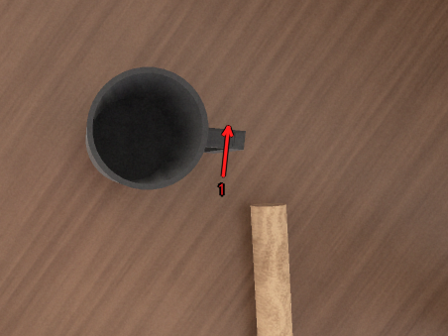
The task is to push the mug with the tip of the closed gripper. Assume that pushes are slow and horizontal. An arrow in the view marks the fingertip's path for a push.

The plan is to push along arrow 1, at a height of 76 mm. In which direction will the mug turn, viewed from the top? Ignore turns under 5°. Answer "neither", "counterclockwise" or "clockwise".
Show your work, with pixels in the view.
The push goes from [223, 175] to [228, 127].
In the view, it goes mostly up.
The center of mass is at [145, 136]. Projected to the push's height, it's at [152, 132].
The push's line passes right of the center of mass.
Pushing up, right of the center of mass, turns it counterclockwise.
Answer: counterclockwise
